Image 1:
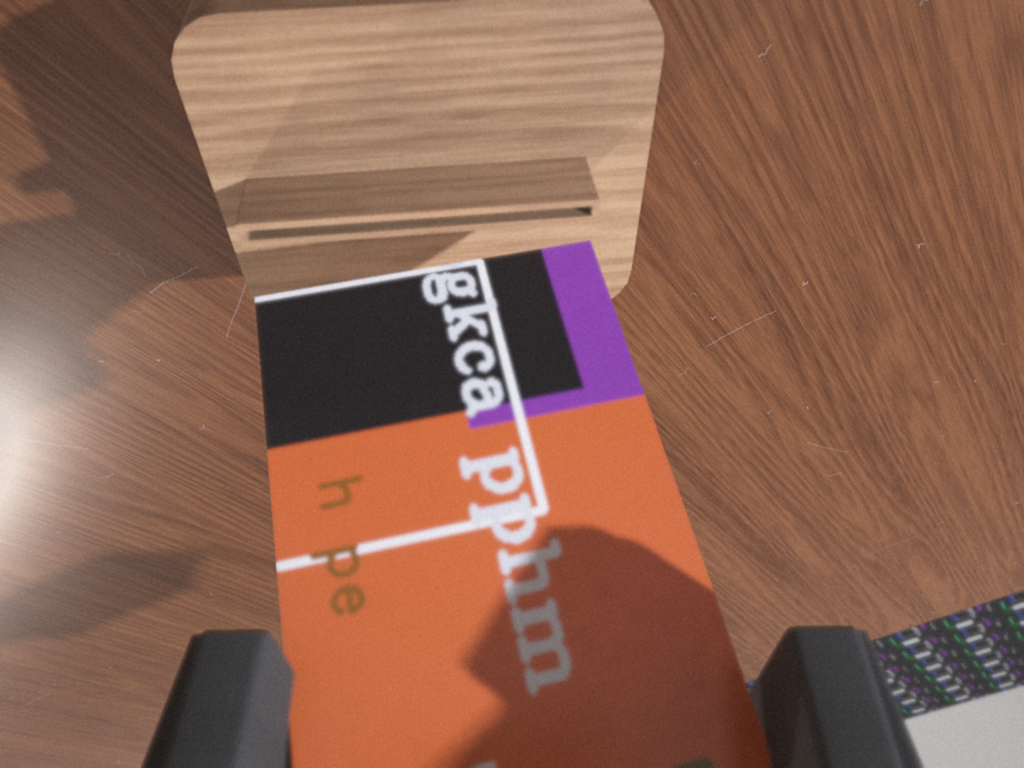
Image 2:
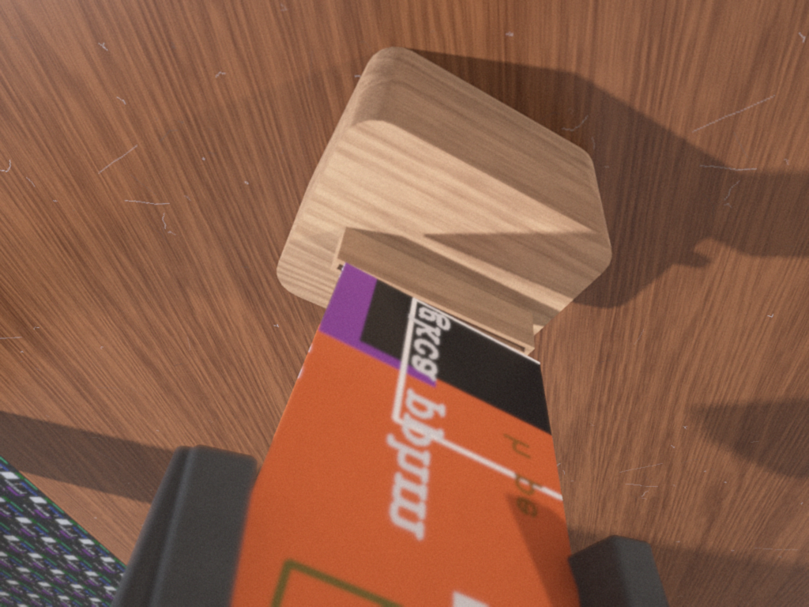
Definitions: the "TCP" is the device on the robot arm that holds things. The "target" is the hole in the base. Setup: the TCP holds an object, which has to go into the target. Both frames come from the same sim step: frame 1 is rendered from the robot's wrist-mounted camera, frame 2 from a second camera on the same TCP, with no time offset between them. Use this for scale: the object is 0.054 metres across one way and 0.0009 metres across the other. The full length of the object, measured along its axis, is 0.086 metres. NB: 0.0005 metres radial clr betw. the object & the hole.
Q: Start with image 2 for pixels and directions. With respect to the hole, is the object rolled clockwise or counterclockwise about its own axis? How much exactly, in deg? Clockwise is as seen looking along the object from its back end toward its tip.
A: Counterclockwise, 1 degree

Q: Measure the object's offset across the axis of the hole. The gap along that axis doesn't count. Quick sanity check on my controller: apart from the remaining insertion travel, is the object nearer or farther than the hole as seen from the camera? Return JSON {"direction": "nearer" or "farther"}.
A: {"direction": "nearer"}

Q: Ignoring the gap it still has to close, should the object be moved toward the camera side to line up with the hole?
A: No

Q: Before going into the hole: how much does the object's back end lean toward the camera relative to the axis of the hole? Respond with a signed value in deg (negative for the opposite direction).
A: 14
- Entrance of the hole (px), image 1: x=422, y=223
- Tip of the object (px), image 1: x=427, y=268
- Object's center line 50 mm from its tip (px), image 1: x=493, y=574
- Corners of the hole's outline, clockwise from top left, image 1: x=248, y=230, x=589, y=206, x=588, y=216, x=251, y=240
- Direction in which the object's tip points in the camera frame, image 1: [-0.22, -0.86, 0.46]
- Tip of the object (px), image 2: x=444, y=314
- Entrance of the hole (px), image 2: x=436, y=310
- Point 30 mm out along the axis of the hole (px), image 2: x=427, y=408
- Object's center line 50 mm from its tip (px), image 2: x=433, y=468
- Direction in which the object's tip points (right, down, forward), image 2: [0.10, -0.51, 0.86]
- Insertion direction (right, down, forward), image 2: [0.10, -0.71, 0.70]
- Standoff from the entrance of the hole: 5 mm
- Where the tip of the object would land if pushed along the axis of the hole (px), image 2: x=446, y=298
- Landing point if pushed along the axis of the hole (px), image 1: x=425, y=247

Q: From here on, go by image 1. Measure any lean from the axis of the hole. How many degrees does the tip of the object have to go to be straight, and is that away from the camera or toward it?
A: 13°, away from the camera

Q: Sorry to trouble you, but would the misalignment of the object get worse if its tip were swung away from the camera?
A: No
